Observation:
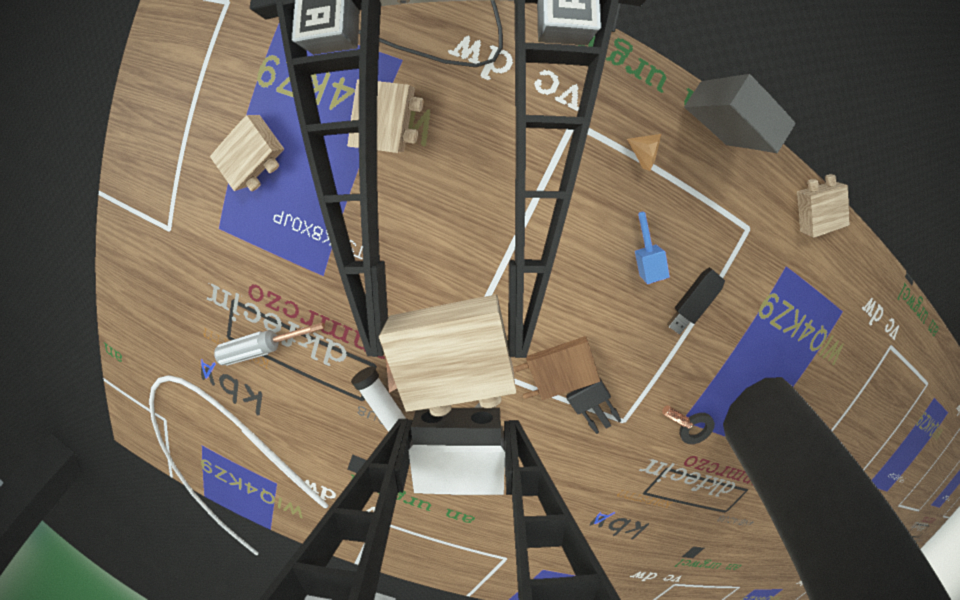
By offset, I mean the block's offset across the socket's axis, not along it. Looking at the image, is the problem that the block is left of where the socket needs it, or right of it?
It's right of it.
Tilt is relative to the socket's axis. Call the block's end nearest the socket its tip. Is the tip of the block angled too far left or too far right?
Too far right
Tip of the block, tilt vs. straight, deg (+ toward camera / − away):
-3°
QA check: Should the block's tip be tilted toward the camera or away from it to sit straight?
The tip should be tilted 3° toward the camera.
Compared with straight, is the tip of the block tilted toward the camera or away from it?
The tip is tilted 3° away from the camera.
